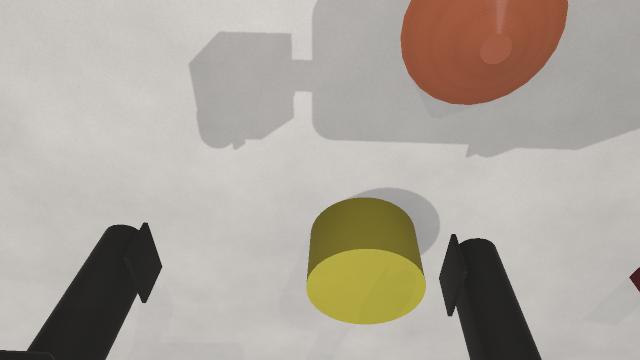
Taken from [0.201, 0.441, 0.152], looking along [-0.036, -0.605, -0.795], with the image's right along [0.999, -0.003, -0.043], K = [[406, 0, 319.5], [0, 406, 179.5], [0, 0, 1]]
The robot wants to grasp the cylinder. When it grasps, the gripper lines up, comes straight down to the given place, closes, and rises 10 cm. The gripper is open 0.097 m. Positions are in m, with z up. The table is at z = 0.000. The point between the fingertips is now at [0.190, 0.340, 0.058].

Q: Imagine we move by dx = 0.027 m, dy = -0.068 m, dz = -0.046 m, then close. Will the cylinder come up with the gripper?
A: Yes.

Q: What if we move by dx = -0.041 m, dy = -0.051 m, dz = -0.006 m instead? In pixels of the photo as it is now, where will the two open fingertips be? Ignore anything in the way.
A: [95, 314] and [320, 324]

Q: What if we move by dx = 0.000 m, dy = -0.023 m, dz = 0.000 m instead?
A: [171, 288] and [432, 299]
